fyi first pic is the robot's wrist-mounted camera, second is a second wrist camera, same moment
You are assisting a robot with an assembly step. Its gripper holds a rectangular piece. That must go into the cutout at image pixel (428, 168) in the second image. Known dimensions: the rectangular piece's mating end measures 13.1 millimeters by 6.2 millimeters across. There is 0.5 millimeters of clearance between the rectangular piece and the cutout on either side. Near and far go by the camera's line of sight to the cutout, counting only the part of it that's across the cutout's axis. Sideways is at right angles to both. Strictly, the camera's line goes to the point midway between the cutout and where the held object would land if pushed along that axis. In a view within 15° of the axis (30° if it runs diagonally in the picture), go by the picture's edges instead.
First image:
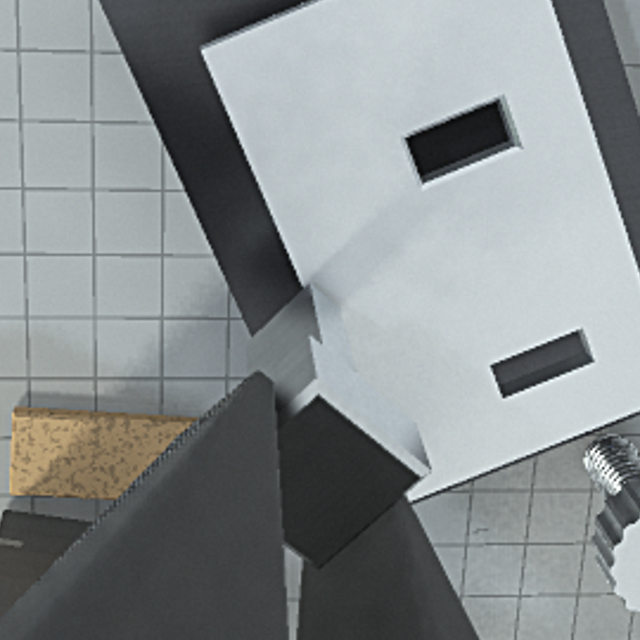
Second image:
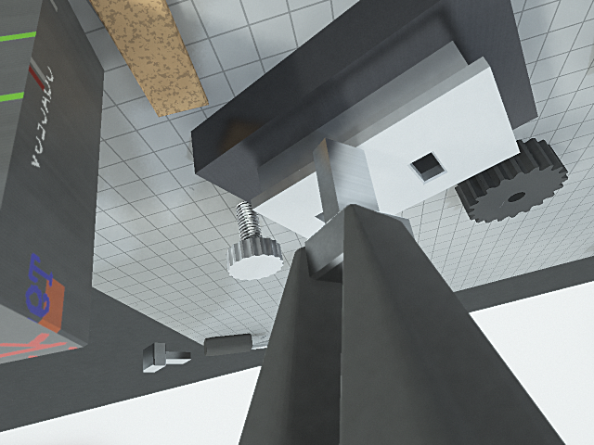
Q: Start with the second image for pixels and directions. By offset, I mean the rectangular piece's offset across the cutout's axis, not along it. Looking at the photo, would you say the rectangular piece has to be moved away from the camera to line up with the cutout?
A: Yes

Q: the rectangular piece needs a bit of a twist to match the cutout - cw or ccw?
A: cw

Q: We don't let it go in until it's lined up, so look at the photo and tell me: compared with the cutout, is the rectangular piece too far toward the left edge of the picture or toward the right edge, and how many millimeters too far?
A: Toward the left edge, 21.8 mm

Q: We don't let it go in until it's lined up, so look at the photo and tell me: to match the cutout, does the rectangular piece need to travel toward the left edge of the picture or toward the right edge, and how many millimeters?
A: Toward the right edge, 21.8 mm

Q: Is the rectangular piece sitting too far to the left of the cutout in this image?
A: Yes

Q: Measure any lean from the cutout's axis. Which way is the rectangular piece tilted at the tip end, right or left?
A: Right
